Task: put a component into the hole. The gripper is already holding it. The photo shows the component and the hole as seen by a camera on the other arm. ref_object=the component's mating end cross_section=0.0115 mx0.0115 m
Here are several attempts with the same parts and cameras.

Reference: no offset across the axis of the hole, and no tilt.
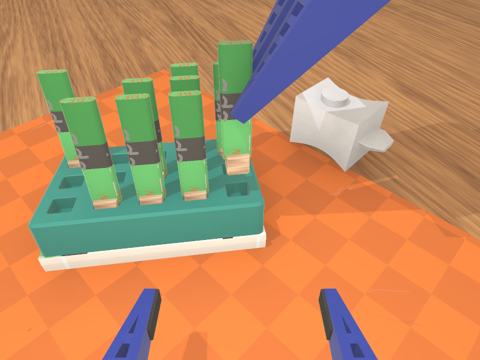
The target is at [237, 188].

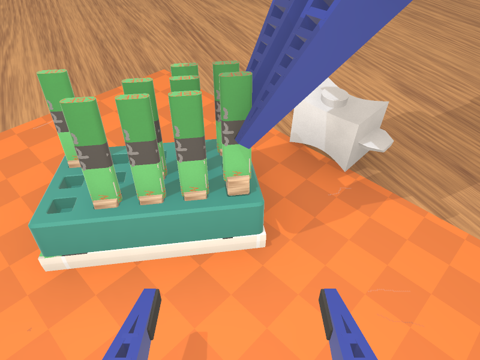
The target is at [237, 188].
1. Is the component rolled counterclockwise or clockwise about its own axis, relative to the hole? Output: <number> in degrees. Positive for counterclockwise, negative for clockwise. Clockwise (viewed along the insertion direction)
0
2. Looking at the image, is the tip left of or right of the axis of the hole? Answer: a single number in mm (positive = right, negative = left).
0
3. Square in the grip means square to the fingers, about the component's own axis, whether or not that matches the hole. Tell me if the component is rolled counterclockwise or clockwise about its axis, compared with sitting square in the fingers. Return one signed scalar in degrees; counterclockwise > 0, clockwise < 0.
-15
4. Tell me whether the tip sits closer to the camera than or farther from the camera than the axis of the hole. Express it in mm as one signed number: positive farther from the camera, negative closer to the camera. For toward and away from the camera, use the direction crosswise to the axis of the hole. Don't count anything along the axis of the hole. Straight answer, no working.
0
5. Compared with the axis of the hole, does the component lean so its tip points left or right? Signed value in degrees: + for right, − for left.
0
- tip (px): [237, 188]
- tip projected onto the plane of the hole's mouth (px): [237, 188]

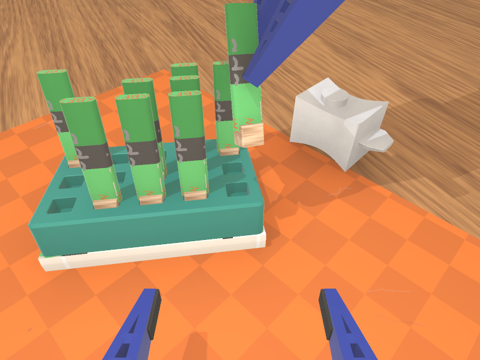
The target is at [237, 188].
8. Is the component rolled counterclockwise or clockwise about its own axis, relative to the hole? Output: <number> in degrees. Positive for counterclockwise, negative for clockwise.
14
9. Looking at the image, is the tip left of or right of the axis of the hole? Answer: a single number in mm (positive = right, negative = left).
6
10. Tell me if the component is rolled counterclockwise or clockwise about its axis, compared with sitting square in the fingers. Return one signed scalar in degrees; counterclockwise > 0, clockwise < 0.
-1
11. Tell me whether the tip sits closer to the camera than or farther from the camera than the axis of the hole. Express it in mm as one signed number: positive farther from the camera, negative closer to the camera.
-1
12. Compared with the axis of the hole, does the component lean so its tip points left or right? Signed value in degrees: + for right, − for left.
4
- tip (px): [249, 144]
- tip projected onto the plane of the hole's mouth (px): [248, 189]

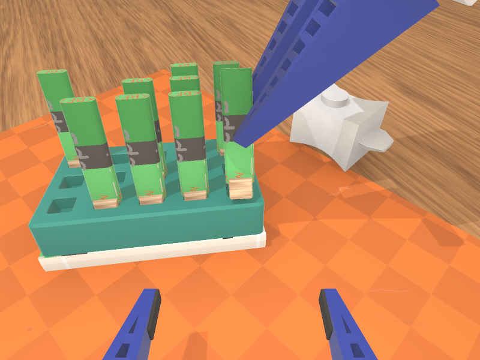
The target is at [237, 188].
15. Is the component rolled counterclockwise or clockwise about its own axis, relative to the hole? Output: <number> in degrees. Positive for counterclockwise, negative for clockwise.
-4
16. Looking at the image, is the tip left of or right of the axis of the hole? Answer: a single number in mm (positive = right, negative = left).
2
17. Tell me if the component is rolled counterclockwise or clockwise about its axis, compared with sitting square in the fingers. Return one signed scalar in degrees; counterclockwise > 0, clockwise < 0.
-4
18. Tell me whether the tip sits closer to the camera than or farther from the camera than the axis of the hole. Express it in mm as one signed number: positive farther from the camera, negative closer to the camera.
-8
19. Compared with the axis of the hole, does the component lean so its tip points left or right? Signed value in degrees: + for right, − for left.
1
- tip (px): [240, 194]
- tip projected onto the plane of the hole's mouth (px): [240, 198]

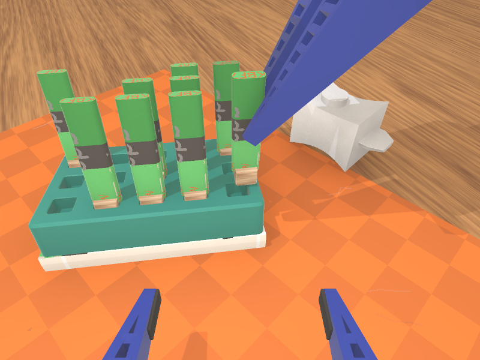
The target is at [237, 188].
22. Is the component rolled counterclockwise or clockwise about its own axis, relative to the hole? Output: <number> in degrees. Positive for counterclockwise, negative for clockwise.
0
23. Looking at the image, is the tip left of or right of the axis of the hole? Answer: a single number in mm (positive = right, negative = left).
4
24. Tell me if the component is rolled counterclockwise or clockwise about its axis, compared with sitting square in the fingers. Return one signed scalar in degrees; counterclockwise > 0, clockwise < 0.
0
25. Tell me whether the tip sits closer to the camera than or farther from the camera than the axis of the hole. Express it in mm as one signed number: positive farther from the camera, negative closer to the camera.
7
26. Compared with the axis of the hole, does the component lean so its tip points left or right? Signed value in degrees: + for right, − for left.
-2
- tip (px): [244, 177]
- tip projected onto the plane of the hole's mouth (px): [244, 181]

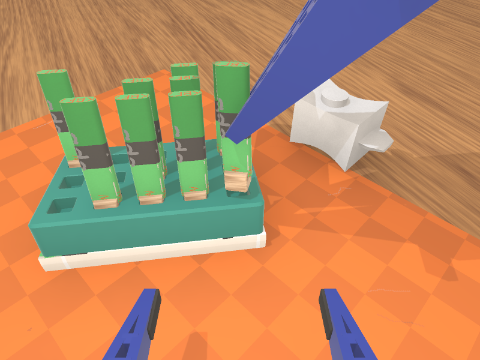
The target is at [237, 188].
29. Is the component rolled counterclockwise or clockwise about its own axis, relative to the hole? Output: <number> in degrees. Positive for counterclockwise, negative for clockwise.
-22
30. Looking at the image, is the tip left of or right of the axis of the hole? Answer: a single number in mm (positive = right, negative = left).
1
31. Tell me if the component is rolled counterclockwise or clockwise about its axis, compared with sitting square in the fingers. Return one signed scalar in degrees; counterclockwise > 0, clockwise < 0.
-3
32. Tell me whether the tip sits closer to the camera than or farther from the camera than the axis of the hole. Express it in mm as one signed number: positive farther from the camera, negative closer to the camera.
-4
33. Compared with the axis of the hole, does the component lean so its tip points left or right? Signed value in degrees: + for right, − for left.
2
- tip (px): [238, 184]
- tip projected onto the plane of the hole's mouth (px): [238, 193]
